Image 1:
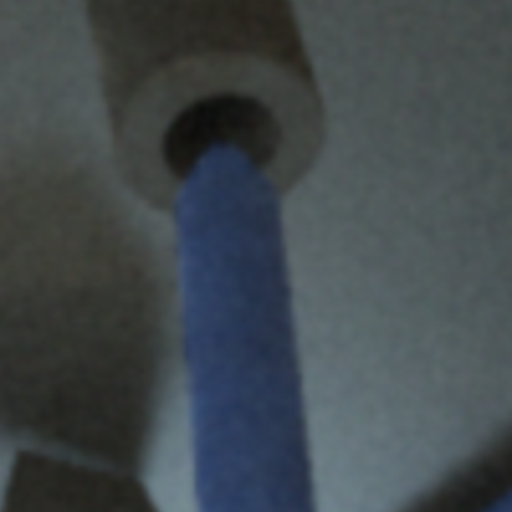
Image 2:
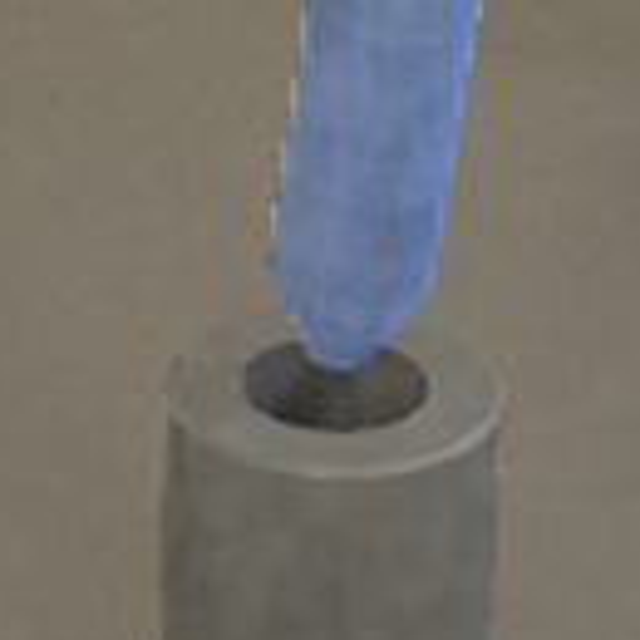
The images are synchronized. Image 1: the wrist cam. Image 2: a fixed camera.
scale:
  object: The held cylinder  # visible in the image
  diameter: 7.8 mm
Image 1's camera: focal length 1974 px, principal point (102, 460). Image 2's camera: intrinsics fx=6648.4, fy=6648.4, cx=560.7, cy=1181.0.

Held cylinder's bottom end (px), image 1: (222, 159)
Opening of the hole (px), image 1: (221, 142)
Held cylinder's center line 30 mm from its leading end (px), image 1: (254, 489)
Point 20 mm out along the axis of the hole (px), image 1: (267, 323)
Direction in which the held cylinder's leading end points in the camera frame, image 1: [-0.03, -0.81, 0.59]
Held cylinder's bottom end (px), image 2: (336, 350)
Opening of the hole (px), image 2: (334, 384)
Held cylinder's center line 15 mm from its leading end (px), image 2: (380, 78)
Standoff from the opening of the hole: 2.0 mm
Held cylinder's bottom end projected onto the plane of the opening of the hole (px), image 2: (334, 386)
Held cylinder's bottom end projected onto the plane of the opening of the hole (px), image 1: (218, 143)
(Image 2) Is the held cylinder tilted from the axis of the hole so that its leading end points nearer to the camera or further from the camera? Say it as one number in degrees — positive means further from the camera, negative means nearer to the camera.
6
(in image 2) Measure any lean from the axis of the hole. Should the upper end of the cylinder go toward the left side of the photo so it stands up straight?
Yes
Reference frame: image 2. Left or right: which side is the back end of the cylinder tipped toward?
Right
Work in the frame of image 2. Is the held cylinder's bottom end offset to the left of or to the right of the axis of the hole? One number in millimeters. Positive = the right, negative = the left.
0.0
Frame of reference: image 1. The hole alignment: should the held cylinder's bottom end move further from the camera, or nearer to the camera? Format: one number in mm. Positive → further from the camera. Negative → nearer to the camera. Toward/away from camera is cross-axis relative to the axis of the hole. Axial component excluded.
0.0
